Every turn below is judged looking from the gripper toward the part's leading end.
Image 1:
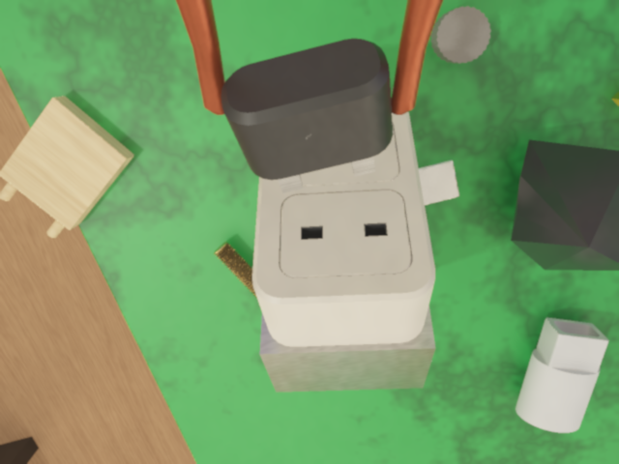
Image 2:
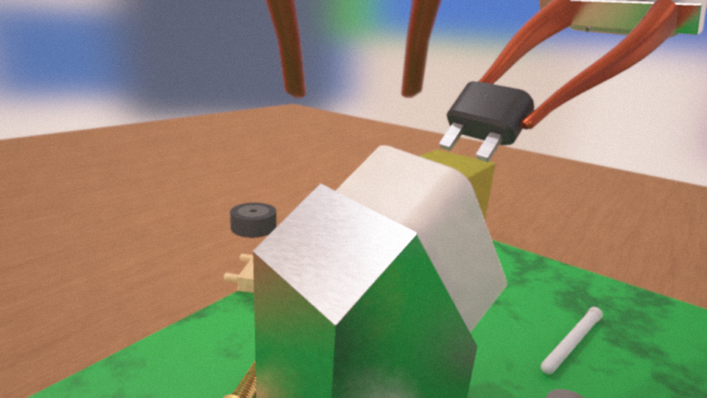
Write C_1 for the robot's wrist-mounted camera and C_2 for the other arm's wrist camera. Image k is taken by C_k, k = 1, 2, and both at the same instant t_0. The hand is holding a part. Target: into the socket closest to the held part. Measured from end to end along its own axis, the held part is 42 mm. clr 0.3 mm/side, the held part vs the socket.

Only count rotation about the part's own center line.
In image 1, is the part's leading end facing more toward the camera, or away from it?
away

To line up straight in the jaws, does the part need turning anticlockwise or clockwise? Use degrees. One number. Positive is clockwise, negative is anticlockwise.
+9

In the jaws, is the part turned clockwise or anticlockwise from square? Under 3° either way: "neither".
anticlockwise
